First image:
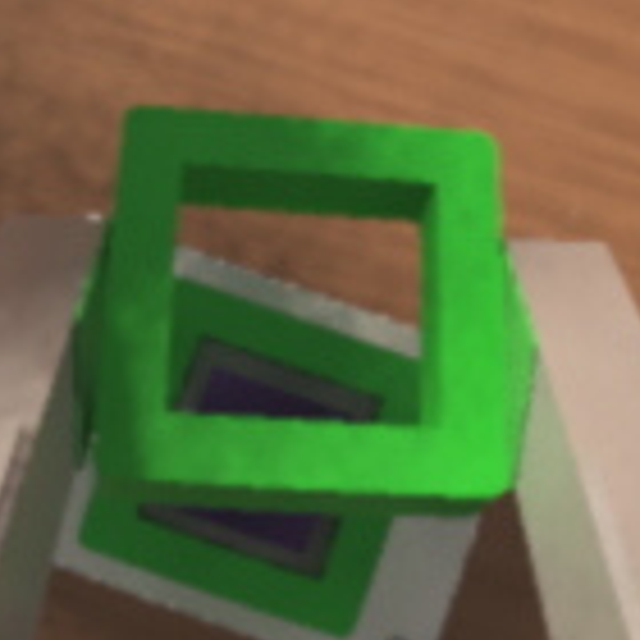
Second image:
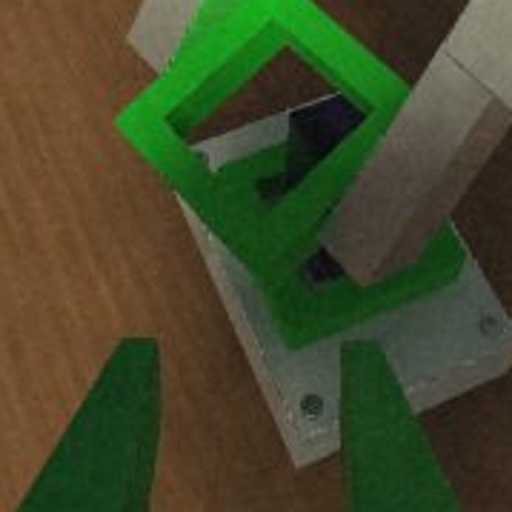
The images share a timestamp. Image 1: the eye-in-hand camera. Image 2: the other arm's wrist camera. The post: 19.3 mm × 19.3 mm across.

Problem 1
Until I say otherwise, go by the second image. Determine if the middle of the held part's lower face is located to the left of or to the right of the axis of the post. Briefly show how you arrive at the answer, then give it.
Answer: Leading end at (280, 137), post at (349, 133)
Gap along the axis ≈ 10.6 mm
Pushed straight on, it lands at (279, 164)
Its miss has a component of 66.3 px to the left
Scale that way ≈ 4.7 px/mm
Offset = 66.3 / 4.7 = 14.1 mm
Answer: Left
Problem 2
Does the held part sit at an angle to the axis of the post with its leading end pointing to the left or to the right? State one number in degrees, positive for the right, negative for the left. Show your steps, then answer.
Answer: Leading end at (280, 137)
10 mm back along its center line: (269, 117)
If it were straight, that would be at (282, 111)
The difference has a component of 12.2 px to the left
At about 5.07 px/mm, that's 12.2 / 5.07 = 2.4 mm
Its back end leans asin(2.4 / 10) = 14° that way, so its leading end points to the right
Answer: 14
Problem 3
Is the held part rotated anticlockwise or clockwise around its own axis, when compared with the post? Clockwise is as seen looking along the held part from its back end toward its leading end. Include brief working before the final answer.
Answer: Across its leading end, its midline runs from (197, 216) to (360, 62)
Matched to the post, that would run from (181, 191) to (379, 84)
So it's rolled about 17° anticlockwise
Answer: Anticlockwise
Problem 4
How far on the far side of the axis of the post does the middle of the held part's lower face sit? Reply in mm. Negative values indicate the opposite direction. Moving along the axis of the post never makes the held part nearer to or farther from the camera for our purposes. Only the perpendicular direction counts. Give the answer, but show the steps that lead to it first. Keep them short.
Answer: Leading end at (280, 137), post at (349, 133)
Gap along the axis ≈ 10.6 mm
Pushed straight on, it lands at (279, 164)
Its miss has a component of 37.9 px nearer to the camera
Scale that way ≈ 4.09 px/mm
Offset = 37.9 / 4.09 = 9.3 mm
Answer: -9.3
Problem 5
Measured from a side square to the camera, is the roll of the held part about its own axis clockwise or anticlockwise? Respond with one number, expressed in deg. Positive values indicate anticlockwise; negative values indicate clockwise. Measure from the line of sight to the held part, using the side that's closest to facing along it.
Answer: 15
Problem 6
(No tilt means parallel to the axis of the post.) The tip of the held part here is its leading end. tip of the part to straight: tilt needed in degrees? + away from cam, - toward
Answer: -8°
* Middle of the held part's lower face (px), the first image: (296, 328)
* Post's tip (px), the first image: (258, 460)
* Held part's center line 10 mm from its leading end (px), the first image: (306, 298)
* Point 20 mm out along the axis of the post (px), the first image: (257, 462)
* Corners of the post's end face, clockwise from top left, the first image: (212, 365), (354, 414), (304, 555), (162, 505)
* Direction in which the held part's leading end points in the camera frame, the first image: [-0.13, 0.45, 0.89]
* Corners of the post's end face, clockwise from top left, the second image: (289, 112), (368, 83), (409, 153), (328, 185)
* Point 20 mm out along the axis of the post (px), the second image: (356, 81)
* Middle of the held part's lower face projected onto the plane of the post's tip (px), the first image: (294, 335)
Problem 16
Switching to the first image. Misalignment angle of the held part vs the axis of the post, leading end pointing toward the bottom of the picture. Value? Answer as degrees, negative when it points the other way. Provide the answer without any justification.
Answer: 15
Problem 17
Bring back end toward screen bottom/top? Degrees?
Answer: Toward screen bottom, 15°
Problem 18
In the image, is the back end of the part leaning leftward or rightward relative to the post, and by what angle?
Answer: Rightward, 5°
